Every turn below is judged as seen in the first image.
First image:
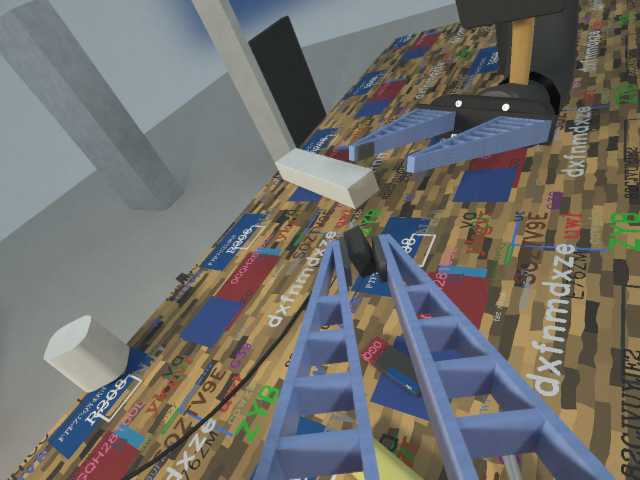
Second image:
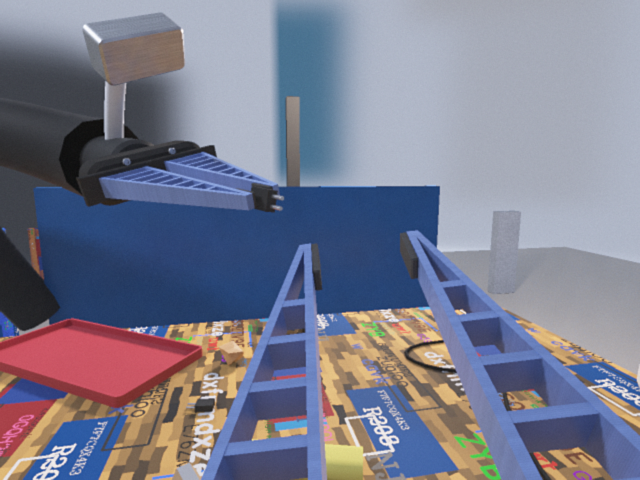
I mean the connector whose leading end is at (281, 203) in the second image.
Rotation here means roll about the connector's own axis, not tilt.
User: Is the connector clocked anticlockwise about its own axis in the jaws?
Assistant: yes
